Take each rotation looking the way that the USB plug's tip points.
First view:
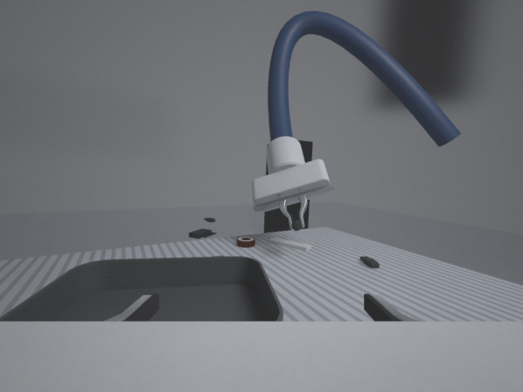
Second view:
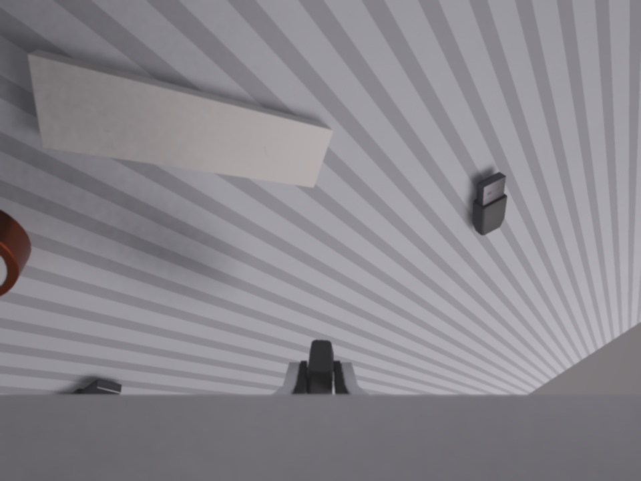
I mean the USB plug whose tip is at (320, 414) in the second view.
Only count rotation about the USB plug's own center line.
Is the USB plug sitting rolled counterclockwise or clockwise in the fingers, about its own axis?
clockwise
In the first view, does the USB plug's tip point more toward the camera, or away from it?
toward
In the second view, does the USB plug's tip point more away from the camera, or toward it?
away
